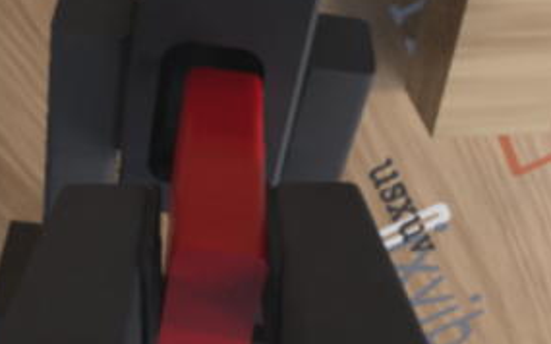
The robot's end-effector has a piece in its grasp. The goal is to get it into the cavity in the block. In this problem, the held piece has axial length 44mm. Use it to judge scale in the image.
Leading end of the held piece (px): (215, 131)
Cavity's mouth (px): (204, 119)
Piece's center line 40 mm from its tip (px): (209, 299)
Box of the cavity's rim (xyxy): [144, 37, 269, 192]
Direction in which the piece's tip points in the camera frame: [0.00, -0.56, 0.83]
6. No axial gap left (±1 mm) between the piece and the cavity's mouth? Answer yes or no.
Yes
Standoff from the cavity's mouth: 0 mm
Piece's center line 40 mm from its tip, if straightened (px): (209, 300)
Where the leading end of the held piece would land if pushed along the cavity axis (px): (215, 130)
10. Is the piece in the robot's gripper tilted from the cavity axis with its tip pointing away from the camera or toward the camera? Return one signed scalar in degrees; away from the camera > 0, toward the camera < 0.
0
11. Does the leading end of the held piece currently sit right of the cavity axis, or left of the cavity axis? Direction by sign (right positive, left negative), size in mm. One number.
2
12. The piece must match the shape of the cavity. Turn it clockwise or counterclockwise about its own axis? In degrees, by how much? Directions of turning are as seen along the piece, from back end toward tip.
0°
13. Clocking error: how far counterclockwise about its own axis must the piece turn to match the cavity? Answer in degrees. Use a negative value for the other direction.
0
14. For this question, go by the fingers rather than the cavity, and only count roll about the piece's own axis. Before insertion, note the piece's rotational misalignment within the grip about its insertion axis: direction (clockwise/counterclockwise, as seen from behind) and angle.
Clockwise, 8°
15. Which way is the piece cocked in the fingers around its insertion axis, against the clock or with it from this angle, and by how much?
With the clock, 8°
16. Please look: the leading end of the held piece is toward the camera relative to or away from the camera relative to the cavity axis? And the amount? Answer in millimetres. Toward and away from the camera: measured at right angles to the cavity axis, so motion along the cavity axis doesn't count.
Away, 2 mm
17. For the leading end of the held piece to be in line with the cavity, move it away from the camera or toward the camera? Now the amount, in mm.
Toward, 2 mm
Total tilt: 0°
